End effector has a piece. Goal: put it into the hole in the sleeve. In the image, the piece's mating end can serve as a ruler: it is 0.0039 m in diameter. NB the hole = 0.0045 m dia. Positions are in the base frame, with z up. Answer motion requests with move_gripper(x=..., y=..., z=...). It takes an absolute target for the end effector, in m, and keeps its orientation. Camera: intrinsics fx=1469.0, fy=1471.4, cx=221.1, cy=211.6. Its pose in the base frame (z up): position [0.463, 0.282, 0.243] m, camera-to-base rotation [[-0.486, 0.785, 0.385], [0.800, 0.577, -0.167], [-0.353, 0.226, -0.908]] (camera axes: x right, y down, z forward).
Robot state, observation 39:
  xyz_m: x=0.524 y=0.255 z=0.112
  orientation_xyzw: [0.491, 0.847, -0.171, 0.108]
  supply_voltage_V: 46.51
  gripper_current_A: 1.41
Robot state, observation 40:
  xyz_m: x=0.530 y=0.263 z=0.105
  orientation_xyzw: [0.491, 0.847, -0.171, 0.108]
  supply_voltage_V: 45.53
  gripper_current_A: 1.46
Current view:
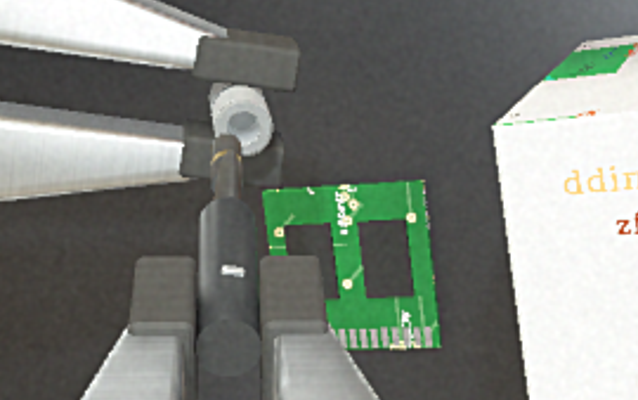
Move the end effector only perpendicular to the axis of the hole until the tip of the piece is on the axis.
move_gripper(x=0.528, y=0.264, z=0.104)

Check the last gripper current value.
1.46 A

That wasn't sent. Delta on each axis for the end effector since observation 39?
x=0.006 y=0.008 z=-0.007
